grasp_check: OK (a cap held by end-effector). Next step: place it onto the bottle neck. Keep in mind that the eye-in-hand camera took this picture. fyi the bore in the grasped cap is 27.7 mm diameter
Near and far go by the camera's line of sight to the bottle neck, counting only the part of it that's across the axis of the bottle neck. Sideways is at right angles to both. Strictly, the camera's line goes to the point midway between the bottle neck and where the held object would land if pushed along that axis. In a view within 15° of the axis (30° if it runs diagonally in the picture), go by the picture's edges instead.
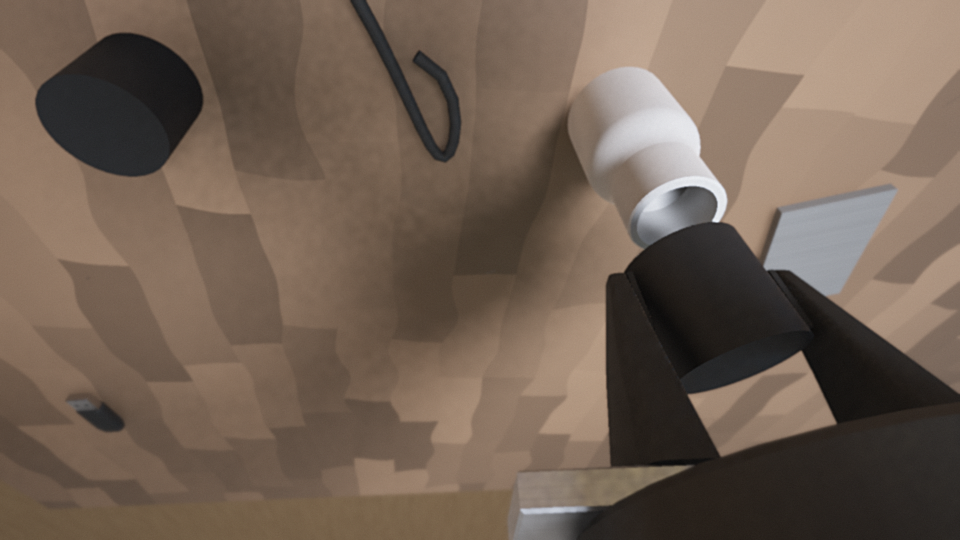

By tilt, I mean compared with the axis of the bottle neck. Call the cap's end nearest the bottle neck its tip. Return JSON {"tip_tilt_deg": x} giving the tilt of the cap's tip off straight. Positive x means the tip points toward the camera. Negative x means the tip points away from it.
{"tip_tilt_deg": 12}

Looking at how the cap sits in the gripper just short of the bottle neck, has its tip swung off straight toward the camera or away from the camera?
Its tip has swung 12° toward the camera.

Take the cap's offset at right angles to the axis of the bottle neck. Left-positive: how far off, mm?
5.2 mm

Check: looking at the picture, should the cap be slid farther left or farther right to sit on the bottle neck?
Farther right
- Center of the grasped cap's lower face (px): [677, 261]
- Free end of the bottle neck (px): [676, 218]
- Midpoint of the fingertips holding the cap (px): [696, 276]
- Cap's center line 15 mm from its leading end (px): [707, 311]
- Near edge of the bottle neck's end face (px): [661, 188]
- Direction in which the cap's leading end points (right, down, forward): [-0.24, -0.80, 0.56]
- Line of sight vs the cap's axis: 65°
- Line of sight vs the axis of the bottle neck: 48°
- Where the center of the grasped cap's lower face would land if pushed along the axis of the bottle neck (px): [656, 223]
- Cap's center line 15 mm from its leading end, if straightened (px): [701, 307]
